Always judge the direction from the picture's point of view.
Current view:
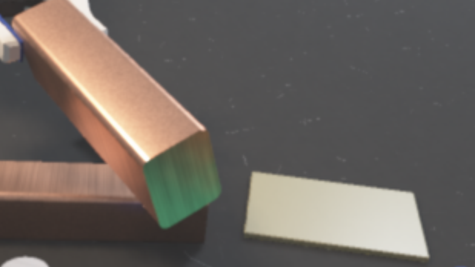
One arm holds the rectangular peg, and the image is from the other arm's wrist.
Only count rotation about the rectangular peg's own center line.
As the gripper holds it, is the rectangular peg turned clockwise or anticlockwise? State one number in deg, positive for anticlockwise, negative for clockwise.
22
